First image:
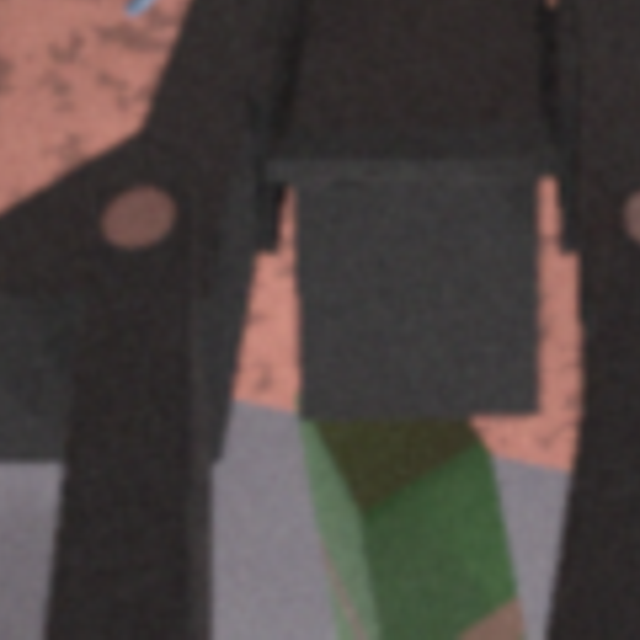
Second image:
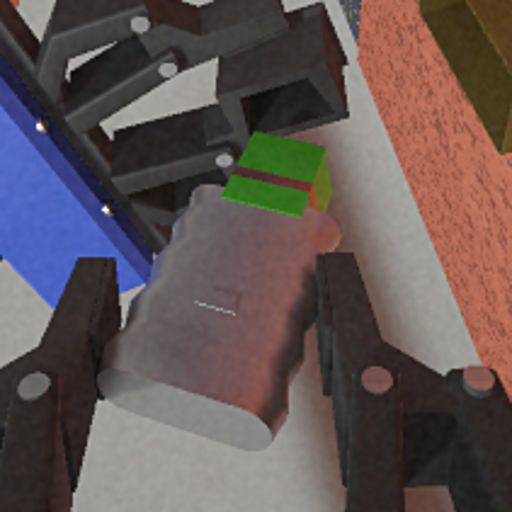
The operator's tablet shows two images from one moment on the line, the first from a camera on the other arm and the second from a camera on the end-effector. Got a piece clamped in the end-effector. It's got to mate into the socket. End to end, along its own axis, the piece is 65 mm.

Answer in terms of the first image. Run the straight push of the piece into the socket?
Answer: Not yet. Swing the piece's rear end 10 degrees left and 15 degrees away from the camera, pivoting on its leading end. Turn it 23 degrees counterclockwise, as seen from its rear end. Shift the piece 0.35 cm right. Then push it straight in.
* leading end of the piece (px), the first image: (390, 420)
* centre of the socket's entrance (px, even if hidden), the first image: (428, 278)
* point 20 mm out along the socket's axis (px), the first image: (431, 473)
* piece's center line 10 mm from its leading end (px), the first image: (411, 535)
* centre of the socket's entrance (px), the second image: (282, 107)
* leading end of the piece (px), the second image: (289, 158)
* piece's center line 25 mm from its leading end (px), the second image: (256, 234)
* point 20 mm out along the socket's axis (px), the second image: (284, 166)
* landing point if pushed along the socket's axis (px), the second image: (287, 117)
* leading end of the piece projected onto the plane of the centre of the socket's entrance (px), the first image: (387, 279)
